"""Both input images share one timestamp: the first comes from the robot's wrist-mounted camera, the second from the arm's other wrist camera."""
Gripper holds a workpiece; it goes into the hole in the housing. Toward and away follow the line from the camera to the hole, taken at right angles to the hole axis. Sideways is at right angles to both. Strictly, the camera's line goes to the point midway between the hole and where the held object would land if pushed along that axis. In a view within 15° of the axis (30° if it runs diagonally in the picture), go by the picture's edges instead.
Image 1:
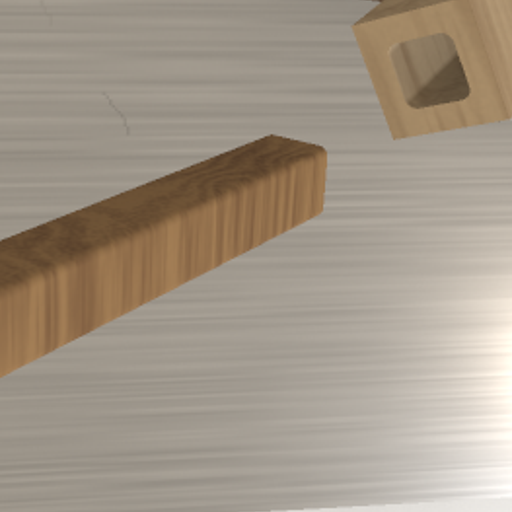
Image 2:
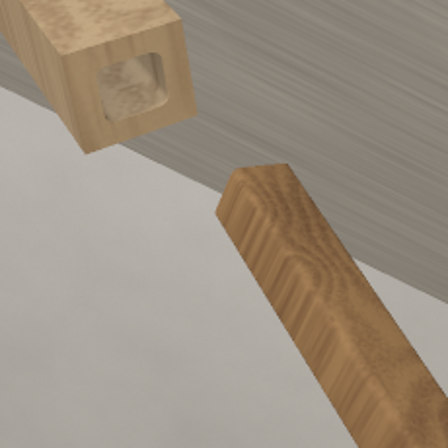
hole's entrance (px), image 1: (428, 71)
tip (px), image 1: (294, 174)
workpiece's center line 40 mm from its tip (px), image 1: (53, 282)
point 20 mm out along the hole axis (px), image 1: (359, 137)
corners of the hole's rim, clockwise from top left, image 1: (385, 46), (449, 30), (473, 98), (408, 110)
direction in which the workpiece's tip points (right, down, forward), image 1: [0.63, -0.25, 0.73]
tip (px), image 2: (251, 188)
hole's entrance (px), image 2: (133, 87)
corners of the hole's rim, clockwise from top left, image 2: (94, 70), (160, 49), (170, 103), (106, 124)
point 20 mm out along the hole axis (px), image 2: (192, 160)
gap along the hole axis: 29.0 mm
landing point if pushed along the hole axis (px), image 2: (160, 80)
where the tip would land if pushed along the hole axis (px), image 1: (401, 75)
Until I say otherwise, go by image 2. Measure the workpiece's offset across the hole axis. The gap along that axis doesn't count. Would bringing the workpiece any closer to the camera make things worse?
No
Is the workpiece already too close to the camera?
No
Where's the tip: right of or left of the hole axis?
right
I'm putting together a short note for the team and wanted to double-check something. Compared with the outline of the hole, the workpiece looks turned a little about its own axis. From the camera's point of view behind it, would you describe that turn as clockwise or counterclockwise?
Clockwise
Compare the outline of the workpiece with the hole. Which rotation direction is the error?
Clockwise
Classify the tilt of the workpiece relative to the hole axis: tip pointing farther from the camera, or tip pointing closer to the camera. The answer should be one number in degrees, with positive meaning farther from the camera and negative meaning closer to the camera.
-11.1
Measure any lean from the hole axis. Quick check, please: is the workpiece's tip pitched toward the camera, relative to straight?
Yes
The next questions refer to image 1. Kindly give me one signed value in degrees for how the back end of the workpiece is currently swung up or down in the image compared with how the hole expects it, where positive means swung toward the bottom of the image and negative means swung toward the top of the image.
-10.5°
